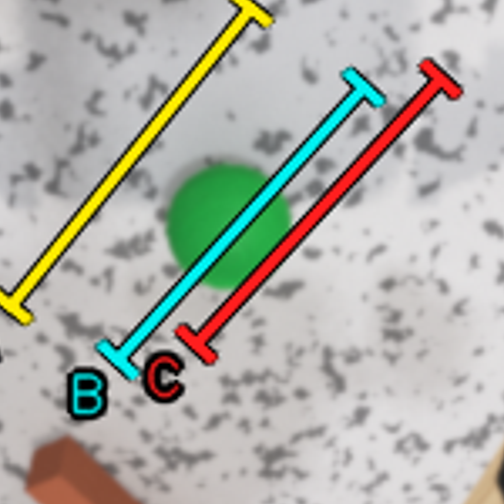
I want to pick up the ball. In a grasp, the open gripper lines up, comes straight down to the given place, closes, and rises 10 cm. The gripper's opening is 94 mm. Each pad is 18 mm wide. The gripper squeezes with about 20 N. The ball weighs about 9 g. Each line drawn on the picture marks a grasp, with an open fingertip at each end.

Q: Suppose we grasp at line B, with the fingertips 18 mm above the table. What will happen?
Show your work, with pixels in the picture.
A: Open fingertips: (117, 359) and (363, 87)
Way in: clear.
The fingers overlap it by 13 mm from their tips.
Width at the pads: 29 mm
Once gripped, the pads press on it about 10° from head-on.
Weight: about 9 g
Center of mass: (228, 226), 1 mm horizontally from the middle of where it's gripped
The pads can hold that.
Answer: It's held firmly, and lifts cleanly.
